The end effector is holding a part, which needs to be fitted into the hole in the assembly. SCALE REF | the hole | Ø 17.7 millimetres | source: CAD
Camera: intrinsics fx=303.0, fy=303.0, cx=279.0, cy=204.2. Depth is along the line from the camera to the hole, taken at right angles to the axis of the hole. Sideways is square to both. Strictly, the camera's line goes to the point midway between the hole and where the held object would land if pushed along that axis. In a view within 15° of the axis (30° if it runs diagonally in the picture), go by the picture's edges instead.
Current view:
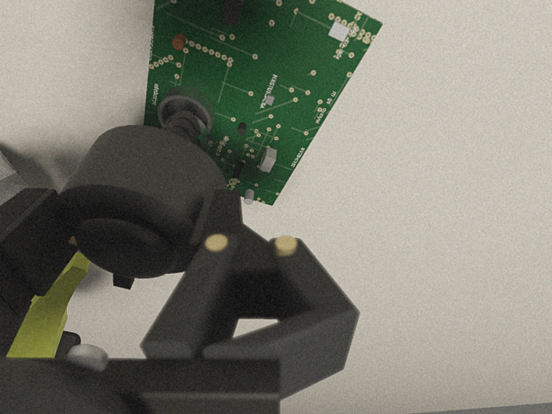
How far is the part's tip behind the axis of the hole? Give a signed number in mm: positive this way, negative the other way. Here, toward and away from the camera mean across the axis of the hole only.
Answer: 2.3

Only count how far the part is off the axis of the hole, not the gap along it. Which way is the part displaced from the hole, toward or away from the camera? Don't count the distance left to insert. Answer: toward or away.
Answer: away

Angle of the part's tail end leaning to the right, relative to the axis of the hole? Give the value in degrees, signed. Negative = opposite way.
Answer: -3

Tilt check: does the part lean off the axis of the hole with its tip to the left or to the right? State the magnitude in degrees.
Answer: Right, 3°
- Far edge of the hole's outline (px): (178, 135)
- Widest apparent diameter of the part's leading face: 42 px
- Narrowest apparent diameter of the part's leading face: 30 px
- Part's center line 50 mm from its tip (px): (140, 224)
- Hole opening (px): (184, 120)
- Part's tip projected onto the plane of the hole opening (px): (189, 126)
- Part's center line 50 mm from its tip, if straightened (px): (149, 224)
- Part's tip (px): (187, 130)
